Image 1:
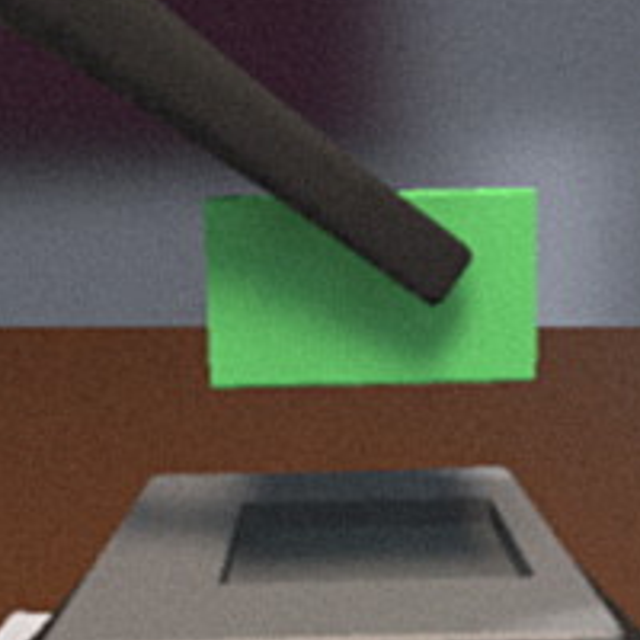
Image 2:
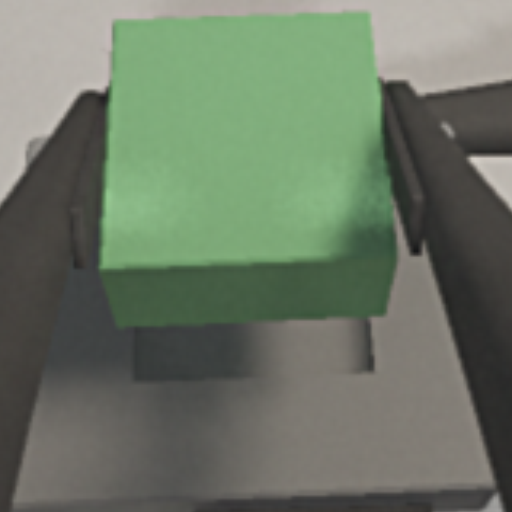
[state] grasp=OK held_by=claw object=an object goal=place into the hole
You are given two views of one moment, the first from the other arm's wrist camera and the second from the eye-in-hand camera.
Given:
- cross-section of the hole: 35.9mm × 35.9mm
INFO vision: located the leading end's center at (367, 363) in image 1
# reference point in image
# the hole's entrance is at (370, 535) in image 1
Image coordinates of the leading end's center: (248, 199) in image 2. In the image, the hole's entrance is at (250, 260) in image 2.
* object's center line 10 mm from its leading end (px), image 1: (365, 283)
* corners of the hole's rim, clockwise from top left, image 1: (241, 503), (490, 496), (536, 576), (217, 584)
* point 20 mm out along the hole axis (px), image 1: (367, 381)
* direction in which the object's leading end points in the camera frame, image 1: [0.02, 0.98, 0.18]
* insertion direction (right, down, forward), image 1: [0.02, 0.98, 0.18]
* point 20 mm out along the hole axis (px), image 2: (248, 205)
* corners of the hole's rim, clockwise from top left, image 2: (139, 161), (354, 153), (375, 373), (131, 382)
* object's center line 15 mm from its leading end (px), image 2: (246, 148)
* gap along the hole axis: 22.2 mm
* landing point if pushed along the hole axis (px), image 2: (250, 260)
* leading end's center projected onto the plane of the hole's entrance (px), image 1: (370, 535)
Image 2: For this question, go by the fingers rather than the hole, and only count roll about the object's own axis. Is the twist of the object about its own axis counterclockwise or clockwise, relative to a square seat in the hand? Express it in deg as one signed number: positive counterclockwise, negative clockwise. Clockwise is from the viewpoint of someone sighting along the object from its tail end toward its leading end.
0
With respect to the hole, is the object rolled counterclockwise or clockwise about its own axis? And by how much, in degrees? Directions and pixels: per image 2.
0°
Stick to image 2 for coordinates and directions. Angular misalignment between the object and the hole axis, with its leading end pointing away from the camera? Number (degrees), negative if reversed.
0
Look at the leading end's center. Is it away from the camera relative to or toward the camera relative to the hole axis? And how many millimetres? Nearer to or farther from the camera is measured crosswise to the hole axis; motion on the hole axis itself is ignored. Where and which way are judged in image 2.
0.0 mm
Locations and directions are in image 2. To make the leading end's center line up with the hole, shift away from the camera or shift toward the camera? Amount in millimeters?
0.0 mm
